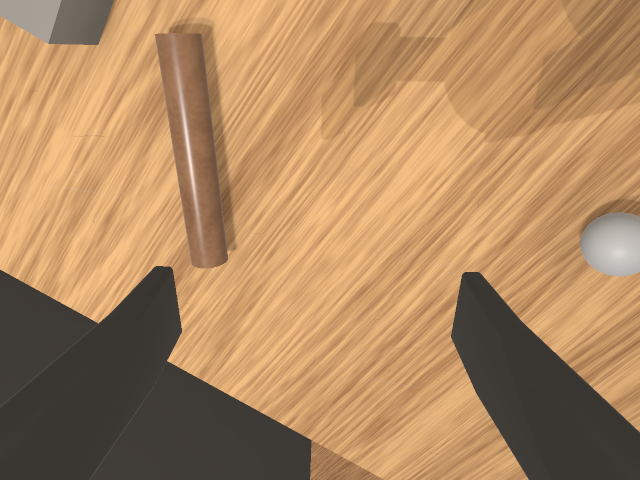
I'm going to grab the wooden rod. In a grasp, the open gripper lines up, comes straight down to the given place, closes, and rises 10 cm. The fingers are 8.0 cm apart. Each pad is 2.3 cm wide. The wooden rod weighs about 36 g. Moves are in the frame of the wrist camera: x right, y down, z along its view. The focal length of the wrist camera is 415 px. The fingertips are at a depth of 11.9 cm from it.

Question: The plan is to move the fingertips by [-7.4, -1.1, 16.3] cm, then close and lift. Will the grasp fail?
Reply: No.

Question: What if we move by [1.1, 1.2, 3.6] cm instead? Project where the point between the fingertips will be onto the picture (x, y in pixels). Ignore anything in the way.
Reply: [346, 323]

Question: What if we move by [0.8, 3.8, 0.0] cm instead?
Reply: [343, 437]

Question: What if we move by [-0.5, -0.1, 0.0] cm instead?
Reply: [298, 299]

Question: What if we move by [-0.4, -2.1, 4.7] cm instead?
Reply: [308, 234]

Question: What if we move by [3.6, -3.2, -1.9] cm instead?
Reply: [465, 183]

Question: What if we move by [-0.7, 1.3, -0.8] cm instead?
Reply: [290, 356]

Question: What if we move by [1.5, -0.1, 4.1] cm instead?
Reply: [355, 286]

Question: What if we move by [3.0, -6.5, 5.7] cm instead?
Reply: [389, 129]
